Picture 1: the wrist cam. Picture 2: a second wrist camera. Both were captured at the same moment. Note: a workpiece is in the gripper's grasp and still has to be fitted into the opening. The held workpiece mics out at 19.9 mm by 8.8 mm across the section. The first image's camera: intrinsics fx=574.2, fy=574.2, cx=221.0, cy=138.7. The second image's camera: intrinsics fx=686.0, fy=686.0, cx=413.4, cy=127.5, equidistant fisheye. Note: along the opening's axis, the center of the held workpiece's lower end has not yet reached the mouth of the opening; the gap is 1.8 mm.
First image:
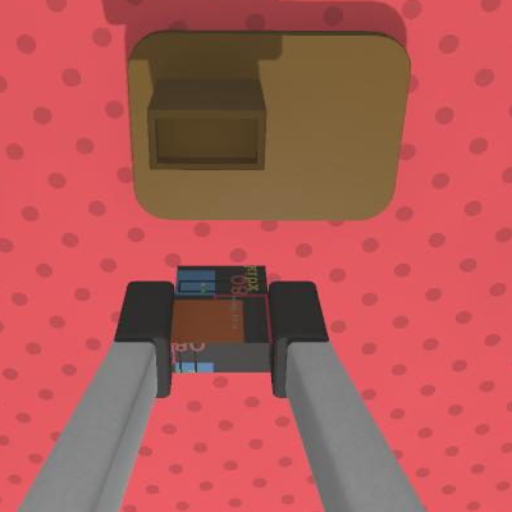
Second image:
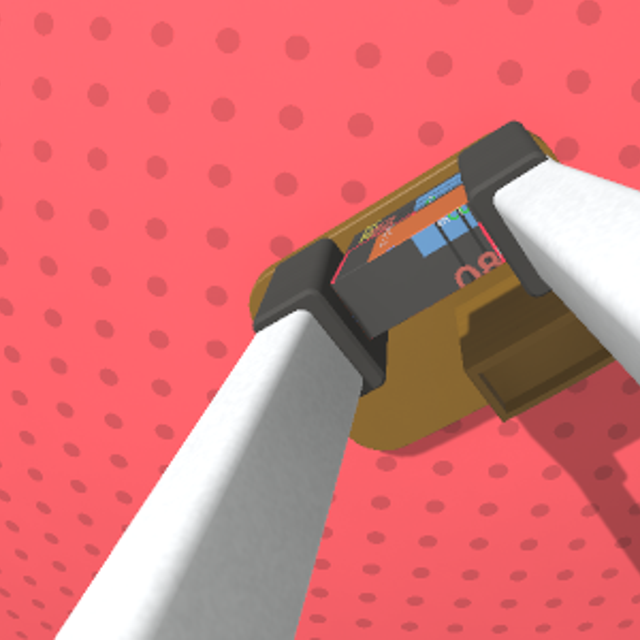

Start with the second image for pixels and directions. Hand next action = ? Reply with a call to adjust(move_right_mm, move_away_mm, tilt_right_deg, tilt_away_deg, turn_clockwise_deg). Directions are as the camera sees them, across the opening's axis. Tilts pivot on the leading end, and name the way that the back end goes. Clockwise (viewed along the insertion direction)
adjust(13.3, 31.2, 2, 7, 0)
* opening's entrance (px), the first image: (206, 141)
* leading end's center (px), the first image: (221, 279)
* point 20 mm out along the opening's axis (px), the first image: (204, 184)
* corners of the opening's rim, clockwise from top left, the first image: (155, 118), (258, 118), (257, 164), (156, 163)
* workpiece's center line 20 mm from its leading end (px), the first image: (221, 350)
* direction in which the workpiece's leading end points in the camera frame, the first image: [0.00, -0.49, 0.87]
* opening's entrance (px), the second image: (547, 365)
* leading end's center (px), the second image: (425, 225)
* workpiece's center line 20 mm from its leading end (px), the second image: (418, 268)
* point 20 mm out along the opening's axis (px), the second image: (571, 436)
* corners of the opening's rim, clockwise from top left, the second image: (477, 374), (588, 311), (614, 353), (507, 413)
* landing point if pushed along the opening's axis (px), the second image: (425, 221)
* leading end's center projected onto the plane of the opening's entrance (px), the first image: (221, 274)

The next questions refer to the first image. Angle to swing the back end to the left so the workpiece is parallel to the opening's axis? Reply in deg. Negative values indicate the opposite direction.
0
